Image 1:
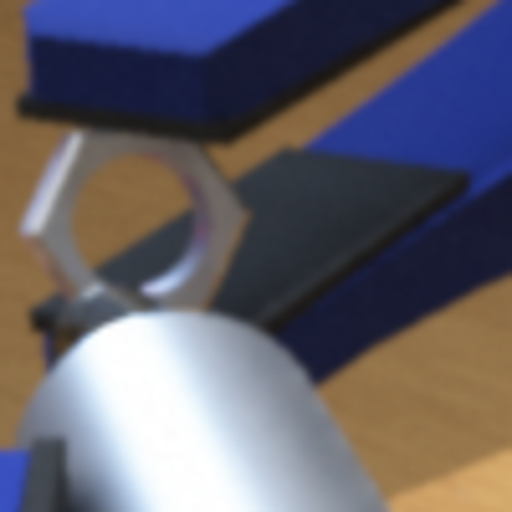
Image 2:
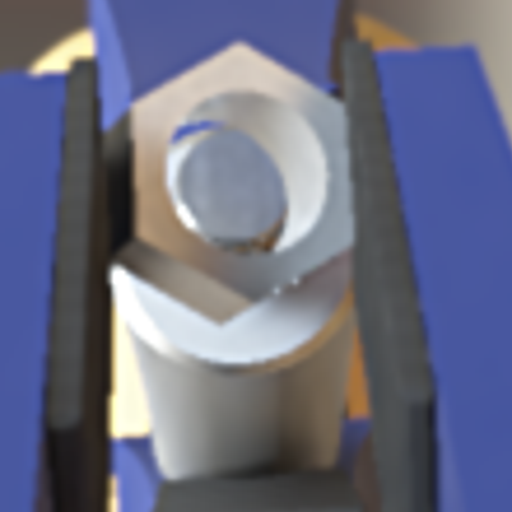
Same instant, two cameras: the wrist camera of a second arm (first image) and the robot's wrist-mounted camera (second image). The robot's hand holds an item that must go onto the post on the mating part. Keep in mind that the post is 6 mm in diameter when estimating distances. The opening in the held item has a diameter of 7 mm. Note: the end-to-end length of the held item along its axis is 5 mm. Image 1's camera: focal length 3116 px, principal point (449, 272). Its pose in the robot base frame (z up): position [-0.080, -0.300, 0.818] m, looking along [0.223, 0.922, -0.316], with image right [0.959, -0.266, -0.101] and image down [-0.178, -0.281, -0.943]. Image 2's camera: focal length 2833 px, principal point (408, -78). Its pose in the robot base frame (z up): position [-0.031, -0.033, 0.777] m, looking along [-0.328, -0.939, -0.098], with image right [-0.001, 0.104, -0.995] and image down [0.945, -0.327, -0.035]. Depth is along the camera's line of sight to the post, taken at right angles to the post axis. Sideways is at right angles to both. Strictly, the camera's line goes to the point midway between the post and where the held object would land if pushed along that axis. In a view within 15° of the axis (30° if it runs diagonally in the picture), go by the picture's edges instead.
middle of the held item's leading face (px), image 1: (142, 223)
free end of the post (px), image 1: (112, 343)
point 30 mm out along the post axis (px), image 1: (16, 147)
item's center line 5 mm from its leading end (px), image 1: (127, 222)
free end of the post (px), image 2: (235, 184)
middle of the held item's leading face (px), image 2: (210, 200)
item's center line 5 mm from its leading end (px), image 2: (246, 172)
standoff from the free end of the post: 13 mm
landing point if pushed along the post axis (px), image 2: (216, 263)
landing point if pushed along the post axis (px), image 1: (192, 311)
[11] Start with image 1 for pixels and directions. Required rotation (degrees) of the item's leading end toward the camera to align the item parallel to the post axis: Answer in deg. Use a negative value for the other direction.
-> -17
